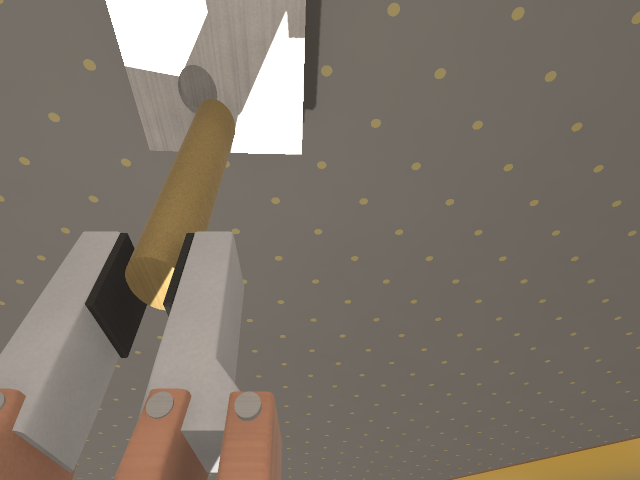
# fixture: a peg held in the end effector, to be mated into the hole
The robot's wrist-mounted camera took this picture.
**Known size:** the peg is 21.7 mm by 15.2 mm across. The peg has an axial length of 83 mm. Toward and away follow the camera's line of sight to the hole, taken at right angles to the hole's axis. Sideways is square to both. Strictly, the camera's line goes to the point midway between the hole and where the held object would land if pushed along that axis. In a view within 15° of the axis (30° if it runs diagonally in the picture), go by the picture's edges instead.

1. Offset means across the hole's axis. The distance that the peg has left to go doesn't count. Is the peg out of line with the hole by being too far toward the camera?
No
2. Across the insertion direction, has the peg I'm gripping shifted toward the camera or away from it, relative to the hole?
It has shifted away from the camera.
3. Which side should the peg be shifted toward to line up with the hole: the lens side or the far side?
the lens side
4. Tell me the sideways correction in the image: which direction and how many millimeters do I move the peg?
Left, 10.4 mm
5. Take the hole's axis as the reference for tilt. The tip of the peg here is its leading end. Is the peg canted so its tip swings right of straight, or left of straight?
Right
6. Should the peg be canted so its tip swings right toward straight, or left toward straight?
Left
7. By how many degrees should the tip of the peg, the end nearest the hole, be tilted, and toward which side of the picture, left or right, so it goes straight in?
3° to the left
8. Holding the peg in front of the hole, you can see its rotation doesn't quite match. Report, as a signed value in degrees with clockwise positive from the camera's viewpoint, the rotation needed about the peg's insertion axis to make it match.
+3 degrees
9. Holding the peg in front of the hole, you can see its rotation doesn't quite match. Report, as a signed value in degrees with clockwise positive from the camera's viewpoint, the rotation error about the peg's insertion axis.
-3 degrees
